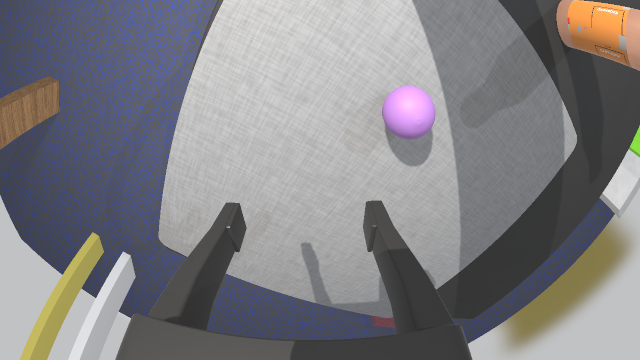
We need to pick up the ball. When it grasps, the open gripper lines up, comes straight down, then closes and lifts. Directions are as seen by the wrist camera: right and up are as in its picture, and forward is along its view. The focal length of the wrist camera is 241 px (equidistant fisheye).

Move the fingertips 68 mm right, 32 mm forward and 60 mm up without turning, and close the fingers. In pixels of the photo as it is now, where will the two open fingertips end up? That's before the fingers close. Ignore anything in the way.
(360, 118) and (445, 122)

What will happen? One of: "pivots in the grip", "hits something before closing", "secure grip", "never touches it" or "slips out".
secure grip

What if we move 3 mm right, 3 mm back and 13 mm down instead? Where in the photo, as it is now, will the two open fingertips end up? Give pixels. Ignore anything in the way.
(248, 241) and (370, 239)

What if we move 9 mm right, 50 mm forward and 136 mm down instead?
(283, 355) and (356, 354)

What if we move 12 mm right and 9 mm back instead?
(260, 219) and (390, 216)

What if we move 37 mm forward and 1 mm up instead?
(260, 205) and (354, 204)

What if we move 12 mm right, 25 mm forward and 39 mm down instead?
(276, 269) and (373, 266)

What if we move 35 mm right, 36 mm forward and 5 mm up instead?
(311, 201) and (404, 199)

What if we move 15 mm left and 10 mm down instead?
(219, 233) and (335, 234)

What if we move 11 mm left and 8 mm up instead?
(223, 201) and (342, 200)
